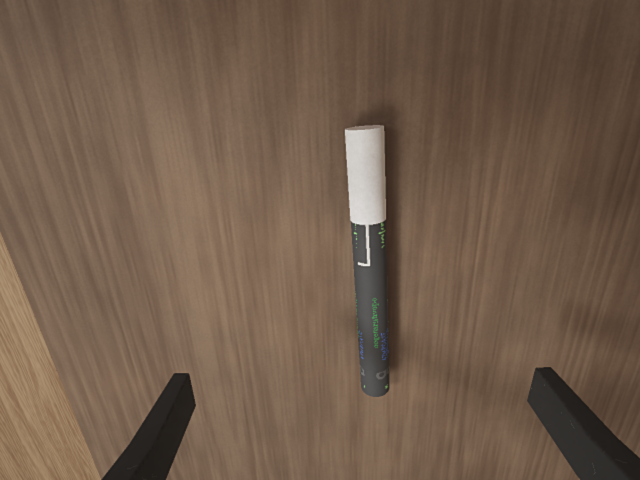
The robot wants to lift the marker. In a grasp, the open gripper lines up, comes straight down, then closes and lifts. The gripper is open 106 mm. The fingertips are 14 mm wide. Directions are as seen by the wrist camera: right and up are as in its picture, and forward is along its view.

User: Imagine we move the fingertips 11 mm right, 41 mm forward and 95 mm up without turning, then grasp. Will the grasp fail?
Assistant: No.
